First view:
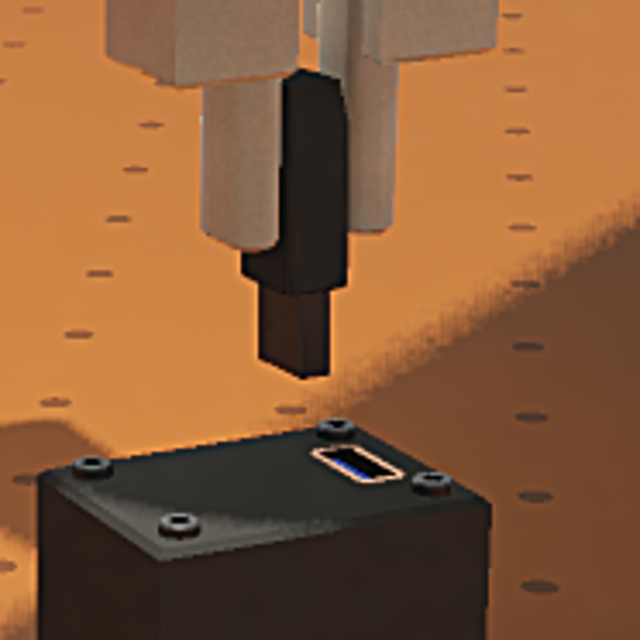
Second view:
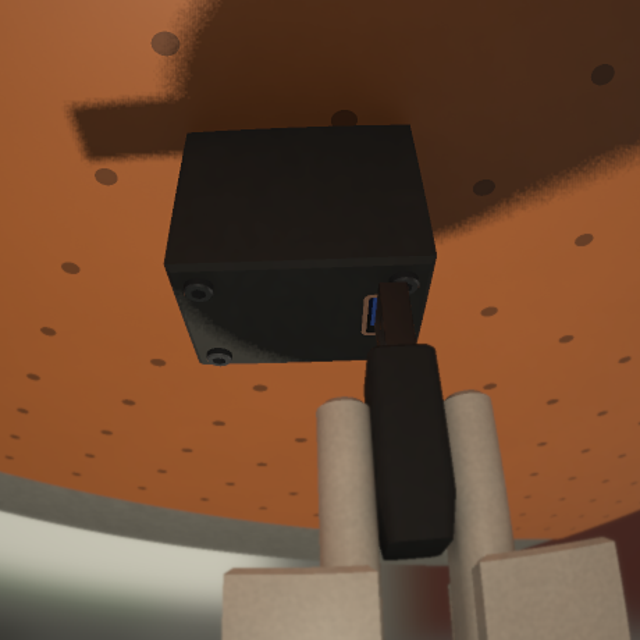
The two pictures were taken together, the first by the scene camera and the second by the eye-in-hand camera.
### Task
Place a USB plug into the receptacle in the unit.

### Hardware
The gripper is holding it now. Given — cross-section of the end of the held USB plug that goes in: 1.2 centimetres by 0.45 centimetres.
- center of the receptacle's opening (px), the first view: (357, 463)
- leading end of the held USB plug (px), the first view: (293, 367)
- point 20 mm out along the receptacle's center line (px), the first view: (361, 318)
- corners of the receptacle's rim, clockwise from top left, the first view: (316, 452), (349, 447), (398, 475), (364, 480)
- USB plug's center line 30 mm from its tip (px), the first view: (294, 150)
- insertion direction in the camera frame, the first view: [0.03, 0.94, 0.34]
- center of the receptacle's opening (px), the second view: (380, 315)
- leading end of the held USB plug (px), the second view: (390, 303)
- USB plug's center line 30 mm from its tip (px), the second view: (409, 480)
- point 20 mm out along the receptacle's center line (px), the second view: (389, 410)
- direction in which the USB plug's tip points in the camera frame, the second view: [-0.02, -0.76, 0.65]
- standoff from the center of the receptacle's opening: 9 mm
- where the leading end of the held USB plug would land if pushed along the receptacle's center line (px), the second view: (385, 262)
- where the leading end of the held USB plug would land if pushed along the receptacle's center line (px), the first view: (292, 427)
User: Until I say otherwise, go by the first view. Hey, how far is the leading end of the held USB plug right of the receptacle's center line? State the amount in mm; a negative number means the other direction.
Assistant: -9
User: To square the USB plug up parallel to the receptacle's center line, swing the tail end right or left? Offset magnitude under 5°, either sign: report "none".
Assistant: none
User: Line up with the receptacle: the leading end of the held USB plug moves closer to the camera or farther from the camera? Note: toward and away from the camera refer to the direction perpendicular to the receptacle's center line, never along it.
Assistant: closer
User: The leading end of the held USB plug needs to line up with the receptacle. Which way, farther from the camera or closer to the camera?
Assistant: closer
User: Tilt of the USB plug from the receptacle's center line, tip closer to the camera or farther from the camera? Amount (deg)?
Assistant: closer, 2°
